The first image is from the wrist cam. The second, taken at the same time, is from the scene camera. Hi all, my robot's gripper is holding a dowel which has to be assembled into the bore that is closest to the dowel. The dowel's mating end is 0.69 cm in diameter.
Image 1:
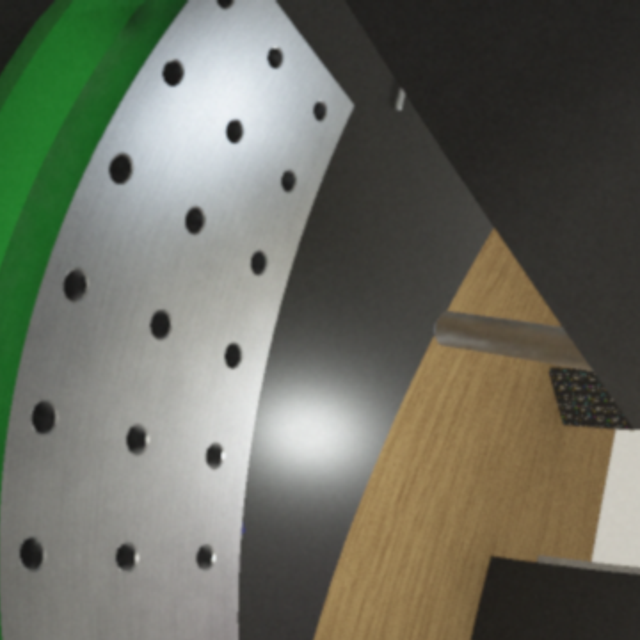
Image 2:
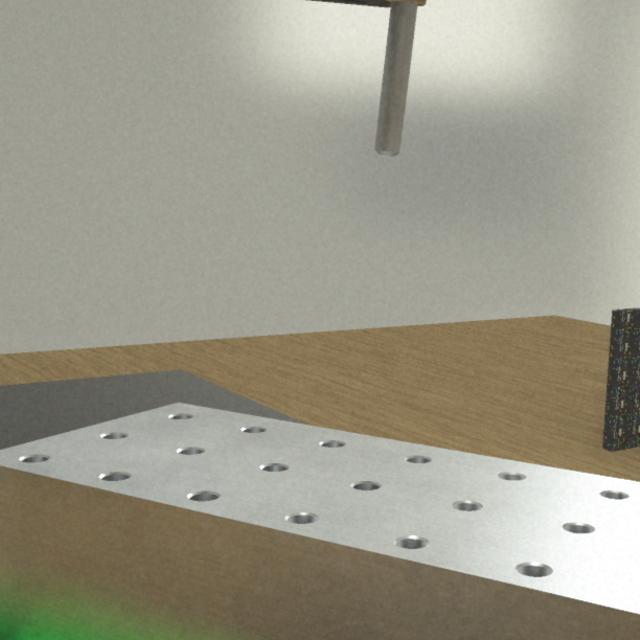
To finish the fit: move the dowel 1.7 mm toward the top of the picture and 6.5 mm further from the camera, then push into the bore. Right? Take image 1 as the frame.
No. That move goes the wrong way. Tilt the dowel's tail end 6° toward the top of the picture and 4° further from the camera, pivoting on its tip. Move the dowel 1.7 mm toward the top of the picture and 6.5 mm nearer to the camera. Then push it straight in.
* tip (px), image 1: (440, 327)
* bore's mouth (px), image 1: (161, 324)
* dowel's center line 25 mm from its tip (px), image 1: (556, 345)
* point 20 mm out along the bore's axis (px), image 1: (200, 322)
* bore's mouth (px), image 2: (366, 485)
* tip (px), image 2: (386, 155)
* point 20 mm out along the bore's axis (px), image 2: (368, 414)
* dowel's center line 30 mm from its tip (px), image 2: (400, 38)
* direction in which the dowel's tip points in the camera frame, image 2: [-0.13, 0.96, 0.24]
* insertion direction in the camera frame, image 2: [-0.04, 0.99, 0.16]
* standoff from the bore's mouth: 89.5 mm
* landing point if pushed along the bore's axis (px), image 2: (376, 479)
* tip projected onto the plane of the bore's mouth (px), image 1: (178, 330)
